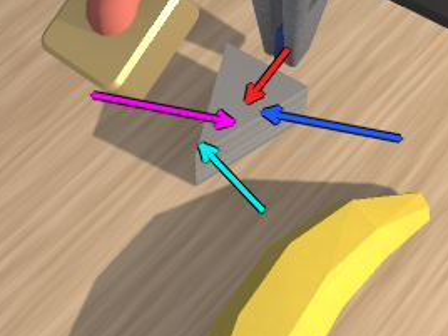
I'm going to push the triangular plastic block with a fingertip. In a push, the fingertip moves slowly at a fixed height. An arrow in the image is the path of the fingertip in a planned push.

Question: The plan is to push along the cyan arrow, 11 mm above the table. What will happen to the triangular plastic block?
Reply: It slides, and turns clockwise by about 35° (seen from above).
